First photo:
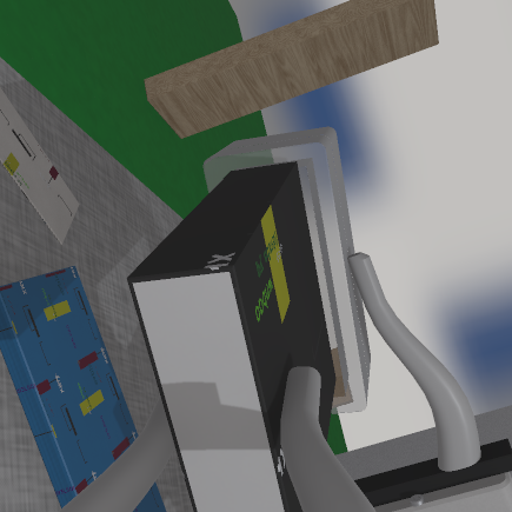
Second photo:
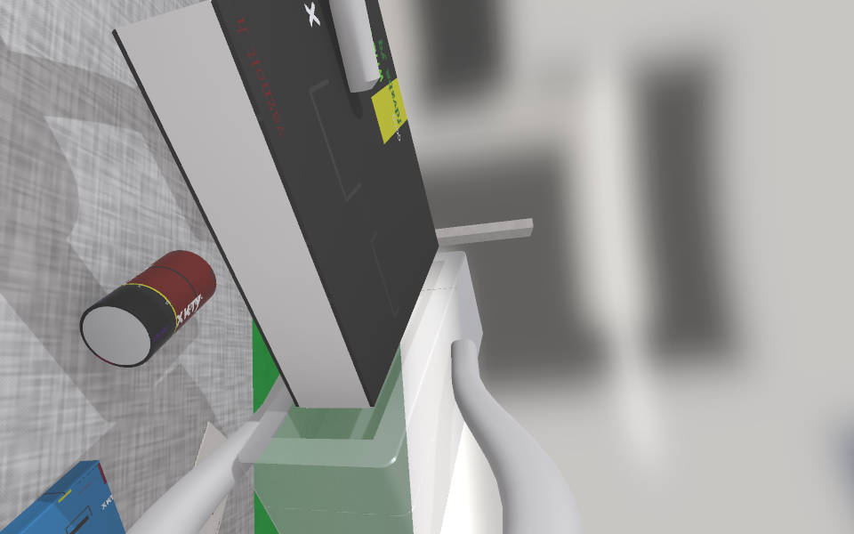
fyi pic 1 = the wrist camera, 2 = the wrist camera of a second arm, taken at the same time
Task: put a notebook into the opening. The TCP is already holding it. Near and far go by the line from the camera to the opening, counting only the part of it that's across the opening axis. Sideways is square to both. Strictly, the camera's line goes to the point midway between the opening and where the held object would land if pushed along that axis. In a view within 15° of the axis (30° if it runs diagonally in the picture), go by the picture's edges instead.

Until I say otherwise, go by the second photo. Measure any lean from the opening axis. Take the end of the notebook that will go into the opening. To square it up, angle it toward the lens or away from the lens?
Toward the lens

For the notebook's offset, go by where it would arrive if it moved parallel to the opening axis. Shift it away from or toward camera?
Toward

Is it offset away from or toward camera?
Away

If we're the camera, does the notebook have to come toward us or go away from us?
toward us

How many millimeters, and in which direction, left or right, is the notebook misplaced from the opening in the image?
3.1 mm, right
